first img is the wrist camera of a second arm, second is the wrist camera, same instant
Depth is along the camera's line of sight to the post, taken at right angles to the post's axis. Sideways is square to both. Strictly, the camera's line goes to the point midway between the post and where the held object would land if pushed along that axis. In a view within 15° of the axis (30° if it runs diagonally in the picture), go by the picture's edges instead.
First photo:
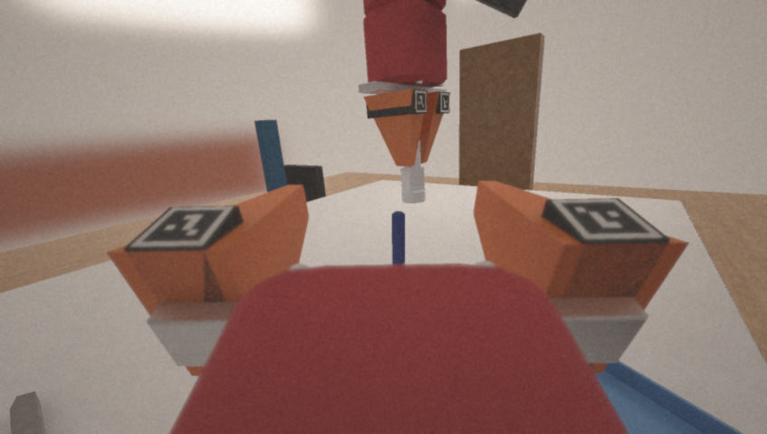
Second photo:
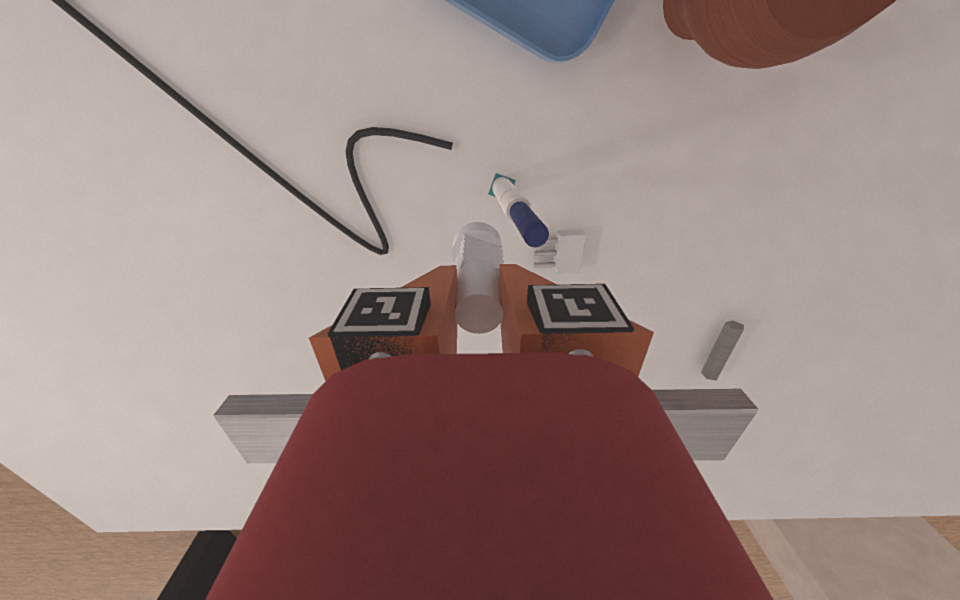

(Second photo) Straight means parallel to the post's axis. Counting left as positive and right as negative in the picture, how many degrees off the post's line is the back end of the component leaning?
4.5°
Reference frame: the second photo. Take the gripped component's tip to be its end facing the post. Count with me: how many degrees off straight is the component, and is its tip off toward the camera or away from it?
4.4 degrees, toward the camera.
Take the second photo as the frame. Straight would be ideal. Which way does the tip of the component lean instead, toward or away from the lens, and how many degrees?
Toward the lens, 4.4°
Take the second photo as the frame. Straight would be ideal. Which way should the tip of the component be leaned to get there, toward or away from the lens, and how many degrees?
Away from the lens, 4.4°
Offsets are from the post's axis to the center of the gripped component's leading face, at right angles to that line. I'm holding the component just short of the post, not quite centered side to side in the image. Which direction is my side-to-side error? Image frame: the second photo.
Leftward.
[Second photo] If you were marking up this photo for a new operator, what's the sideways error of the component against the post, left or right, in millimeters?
Left, 26.0 mm
